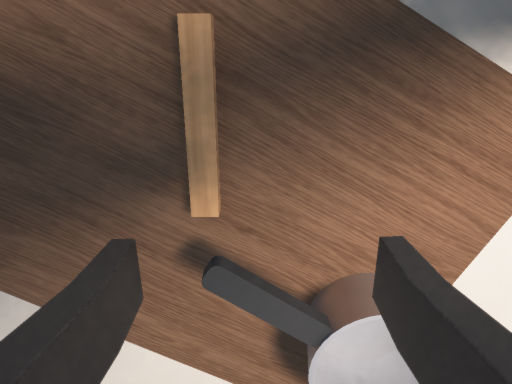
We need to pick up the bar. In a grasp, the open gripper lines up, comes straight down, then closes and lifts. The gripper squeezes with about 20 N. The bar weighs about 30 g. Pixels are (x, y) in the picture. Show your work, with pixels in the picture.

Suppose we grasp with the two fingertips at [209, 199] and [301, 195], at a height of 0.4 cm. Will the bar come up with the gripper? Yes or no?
Way in: a finger hits the bar at [206, 192].
Answer: No
